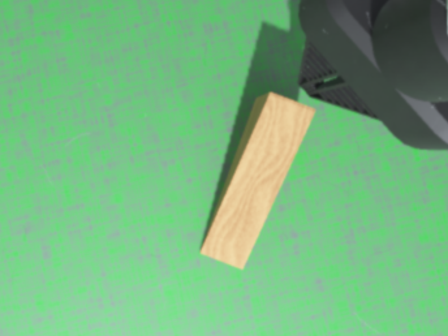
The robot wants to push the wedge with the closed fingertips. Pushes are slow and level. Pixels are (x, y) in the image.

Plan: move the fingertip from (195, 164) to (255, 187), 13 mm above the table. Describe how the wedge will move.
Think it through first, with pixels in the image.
In the image, it goes mostly right.
The center of mass is at (261, 160).
The push's line passes below the center of mass.
Pushing right, below the center of mass, turns it counterclockwise.
Answer: It slides, and turns counterclockwise by about 30° (seen from above).
